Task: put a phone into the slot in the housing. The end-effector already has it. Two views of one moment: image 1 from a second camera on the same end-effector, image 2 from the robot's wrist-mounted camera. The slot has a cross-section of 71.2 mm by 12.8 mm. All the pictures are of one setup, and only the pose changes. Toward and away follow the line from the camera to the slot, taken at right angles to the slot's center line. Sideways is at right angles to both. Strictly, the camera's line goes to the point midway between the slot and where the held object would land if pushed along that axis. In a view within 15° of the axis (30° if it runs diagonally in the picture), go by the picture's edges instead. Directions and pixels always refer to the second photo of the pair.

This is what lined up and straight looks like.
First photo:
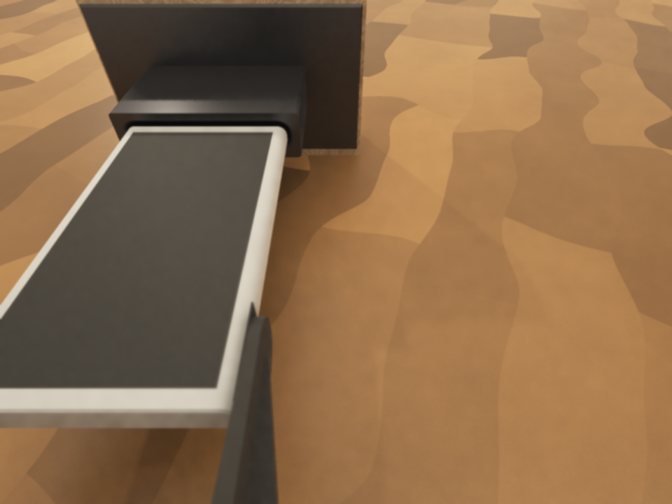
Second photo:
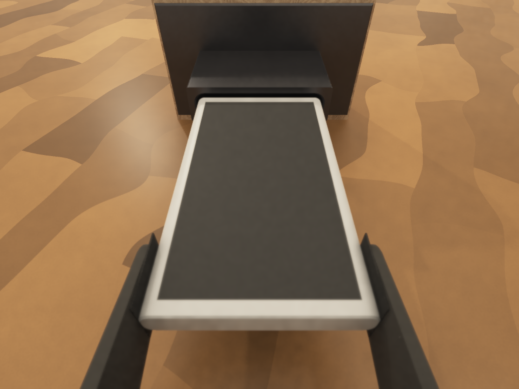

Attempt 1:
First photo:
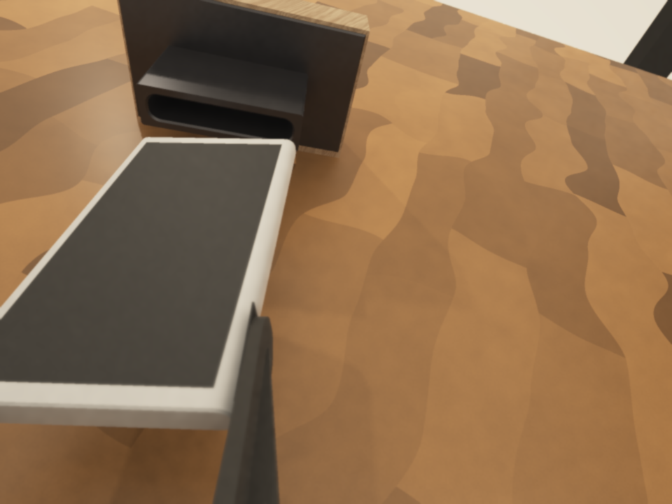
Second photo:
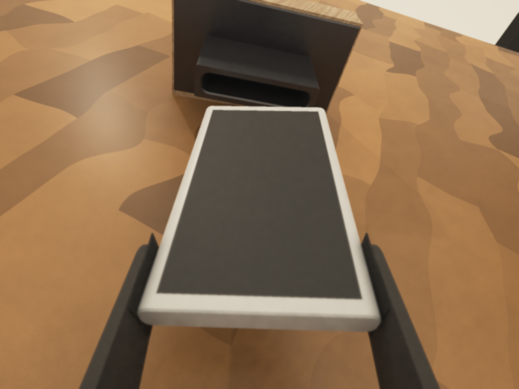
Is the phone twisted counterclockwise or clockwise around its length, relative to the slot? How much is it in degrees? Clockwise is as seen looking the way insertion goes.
counterclockwise, 12°
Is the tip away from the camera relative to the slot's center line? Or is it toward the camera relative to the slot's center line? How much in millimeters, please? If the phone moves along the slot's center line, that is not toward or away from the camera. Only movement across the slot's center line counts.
toward, 2.0 mm
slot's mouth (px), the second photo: [256, 92]
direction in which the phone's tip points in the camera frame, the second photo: [0.03, -0.68, 0.74]

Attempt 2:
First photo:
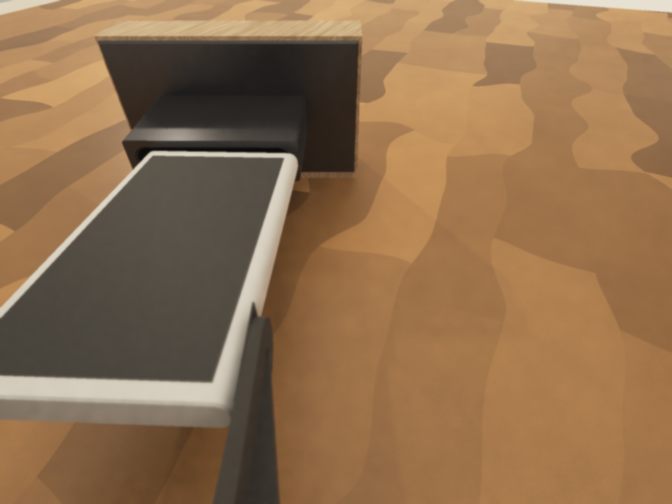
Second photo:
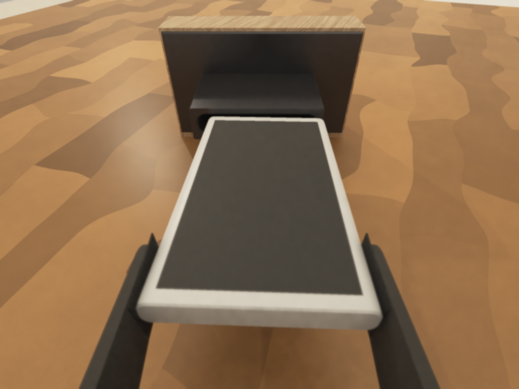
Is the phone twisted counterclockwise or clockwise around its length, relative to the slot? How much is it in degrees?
0°
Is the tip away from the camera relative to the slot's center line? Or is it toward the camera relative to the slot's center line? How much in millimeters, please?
toward, 2.1 mm
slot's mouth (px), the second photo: [256, 124]
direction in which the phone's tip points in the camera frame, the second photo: [0.04, -0.62, 0.78]

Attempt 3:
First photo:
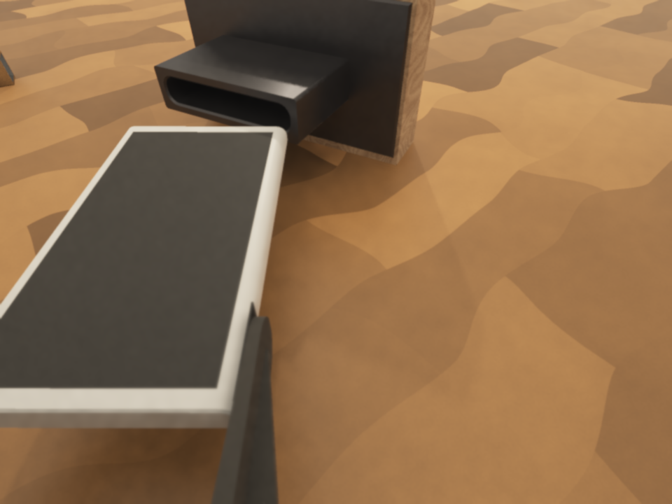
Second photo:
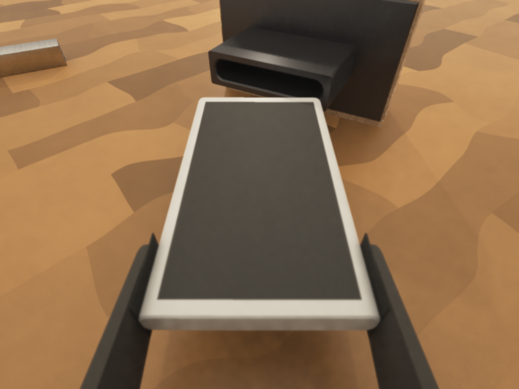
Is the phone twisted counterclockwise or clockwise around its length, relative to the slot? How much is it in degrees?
0°
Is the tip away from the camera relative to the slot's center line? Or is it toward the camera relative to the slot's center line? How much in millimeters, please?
toward, 0.7 mm
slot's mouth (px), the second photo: [265, 80]
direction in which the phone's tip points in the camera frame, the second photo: [0.00, -0.72, 0.70]

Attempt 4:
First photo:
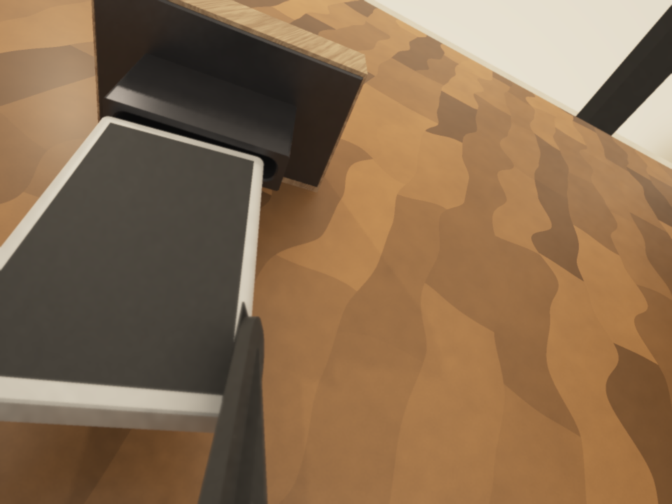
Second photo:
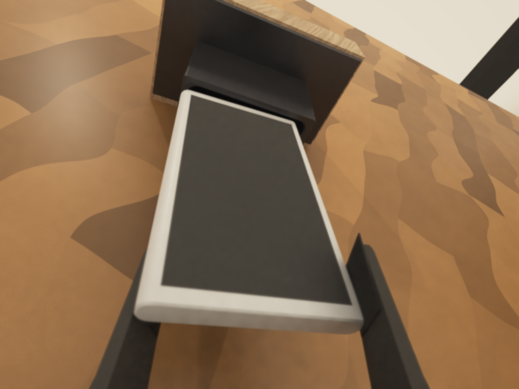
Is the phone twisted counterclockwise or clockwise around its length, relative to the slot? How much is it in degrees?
0°
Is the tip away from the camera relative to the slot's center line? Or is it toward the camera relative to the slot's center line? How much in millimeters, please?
toward, 2.0 mm
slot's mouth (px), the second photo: [248, 114]
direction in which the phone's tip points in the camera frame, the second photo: [-0.09, -0.68, 0.73]
